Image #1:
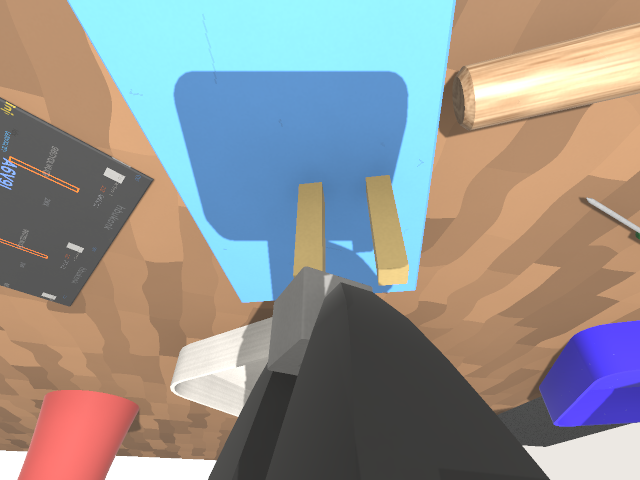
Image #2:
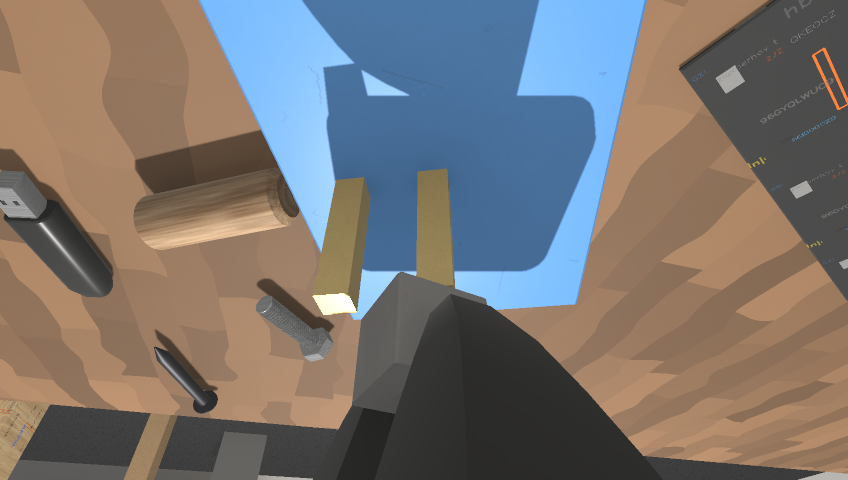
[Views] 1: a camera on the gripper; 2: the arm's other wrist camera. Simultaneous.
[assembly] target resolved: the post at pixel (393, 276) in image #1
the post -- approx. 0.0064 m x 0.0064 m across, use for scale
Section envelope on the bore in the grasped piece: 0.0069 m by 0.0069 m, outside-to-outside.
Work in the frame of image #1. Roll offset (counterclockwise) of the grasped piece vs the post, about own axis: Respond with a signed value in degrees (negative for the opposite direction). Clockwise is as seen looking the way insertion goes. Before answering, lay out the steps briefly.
Across its leading end, its midline runs from (287, 284) to (353, 303)
Matched to the post, that would run from (285, 297) to (358, 292)
So it's rolled about 35° clockwise
Answer: -35
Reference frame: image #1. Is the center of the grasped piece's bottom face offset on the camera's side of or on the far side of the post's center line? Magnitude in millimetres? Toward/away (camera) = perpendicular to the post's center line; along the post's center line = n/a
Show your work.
Image #1: leading end at (321, 294), post at (393, 276)
Image #2: leading end at (421, 309), post at (335, 304)
Let g be the gap along the axis, d the offset away from image #1's camera, and s the offset to the right in image #1
s ≈ -15.8 mm
In image #1 it looks 1.7 mm out along the axis: 0.82 g + 0.56 d + 0.07 s = 1.7
In image #2 it looks -1.0 mm out along the axis: 0.85 g - 0.5 d + 0.19 s = -1.0
Solving: g = 2.8 mm, d = 0.8 mm
Answer: 0.8 mm to the far side
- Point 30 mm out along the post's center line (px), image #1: (419, 430)
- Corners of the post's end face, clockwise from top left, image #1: (378, 268), (409, 266), (407, 283), (378, 285)
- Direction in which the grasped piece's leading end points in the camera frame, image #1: [0.00, -0.76, 0.65]
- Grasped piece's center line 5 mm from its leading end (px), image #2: (421, 335)
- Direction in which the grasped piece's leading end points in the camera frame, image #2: [0.00, -0.74, 0.67]
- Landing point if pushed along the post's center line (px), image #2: (421, 295)
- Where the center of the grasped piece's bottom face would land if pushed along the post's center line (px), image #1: (321, 283)
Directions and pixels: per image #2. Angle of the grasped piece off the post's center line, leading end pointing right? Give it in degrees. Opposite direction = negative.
0
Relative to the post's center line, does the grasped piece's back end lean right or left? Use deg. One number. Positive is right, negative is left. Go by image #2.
0
